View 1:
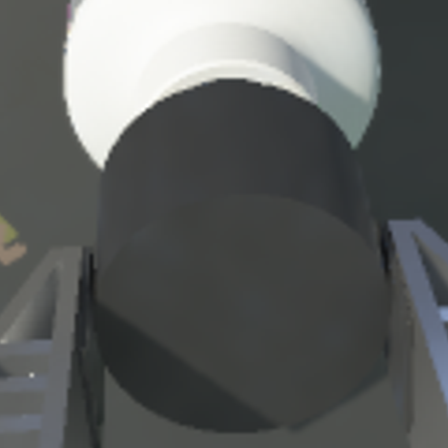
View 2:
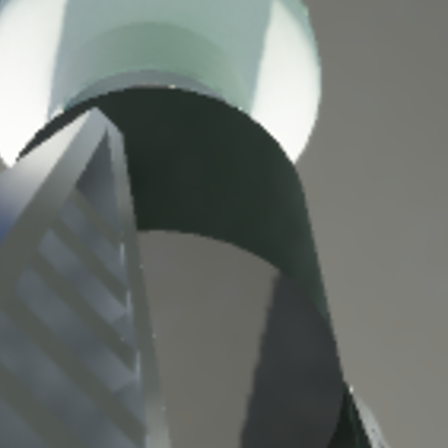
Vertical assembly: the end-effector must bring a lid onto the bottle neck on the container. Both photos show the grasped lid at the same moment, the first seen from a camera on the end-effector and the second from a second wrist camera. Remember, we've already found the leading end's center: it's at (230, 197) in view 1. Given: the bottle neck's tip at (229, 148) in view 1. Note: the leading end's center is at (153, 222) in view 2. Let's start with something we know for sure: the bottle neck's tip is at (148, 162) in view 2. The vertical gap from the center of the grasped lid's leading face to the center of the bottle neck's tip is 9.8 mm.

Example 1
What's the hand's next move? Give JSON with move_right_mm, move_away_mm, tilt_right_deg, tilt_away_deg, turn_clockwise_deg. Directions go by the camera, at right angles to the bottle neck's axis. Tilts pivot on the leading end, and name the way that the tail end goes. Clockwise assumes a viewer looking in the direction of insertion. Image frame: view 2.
{"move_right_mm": -0.5, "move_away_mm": -0.1, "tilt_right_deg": 0, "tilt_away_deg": 0, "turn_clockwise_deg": 0}
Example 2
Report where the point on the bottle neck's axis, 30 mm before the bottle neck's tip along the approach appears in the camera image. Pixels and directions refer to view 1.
(245, 307)
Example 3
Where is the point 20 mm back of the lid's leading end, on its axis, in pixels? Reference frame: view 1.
(241, 310)
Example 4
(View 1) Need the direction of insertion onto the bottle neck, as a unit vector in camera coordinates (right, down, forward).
[-0.03, -0.59, 0.81]
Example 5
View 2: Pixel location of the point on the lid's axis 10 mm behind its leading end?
(153, 292)
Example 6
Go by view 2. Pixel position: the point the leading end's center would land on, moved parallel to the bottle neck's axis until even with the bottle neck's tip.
(153, 164)
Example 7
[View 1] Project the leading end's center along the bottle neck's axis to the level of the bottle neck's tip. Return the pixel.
(225, 151)
